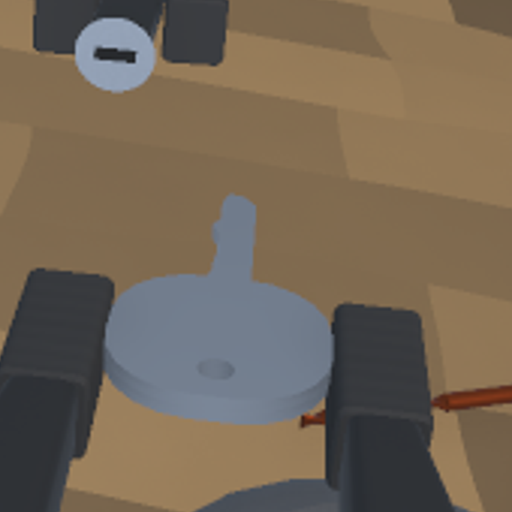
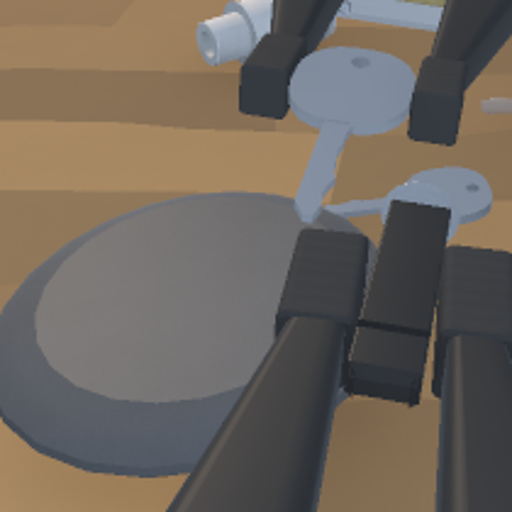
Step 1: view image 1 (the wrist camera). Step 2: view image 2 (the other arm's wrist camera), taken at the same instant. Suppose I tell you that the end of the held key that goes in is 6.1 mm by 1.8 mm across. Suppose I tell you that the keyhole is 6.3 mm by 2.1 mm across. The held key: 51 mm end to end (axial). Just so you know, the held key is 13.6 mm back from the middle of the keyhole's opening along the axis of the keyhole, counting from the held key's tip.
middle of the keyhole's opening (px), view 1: [115, 54]
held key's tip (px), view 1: [235, 201]
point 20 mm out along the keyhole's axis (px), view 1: [92, 117]
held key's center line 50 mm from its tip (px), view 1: [212, 405]
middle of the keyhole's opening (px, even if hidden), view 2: [420, 216]
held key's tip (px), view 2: [307, 218]
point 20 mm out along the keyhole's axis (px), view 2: [435, 145]
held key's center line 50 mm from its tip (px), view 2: [364, 56]
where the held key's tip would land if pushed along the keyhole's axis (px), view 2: [286, 270]
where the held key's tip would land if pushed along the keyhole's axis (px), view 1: [240, 154]
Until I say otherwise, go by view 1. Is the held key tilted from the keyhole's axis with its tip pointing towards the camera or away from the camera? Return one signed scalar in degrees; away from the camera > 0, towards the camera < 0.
7.0
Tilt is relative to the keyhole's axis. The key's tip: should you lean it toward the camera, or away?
toward
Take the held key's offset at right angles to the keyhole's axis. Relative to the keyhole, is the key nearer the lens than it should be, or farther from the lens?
Farther
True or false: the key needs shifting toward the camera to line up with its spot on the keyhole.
True
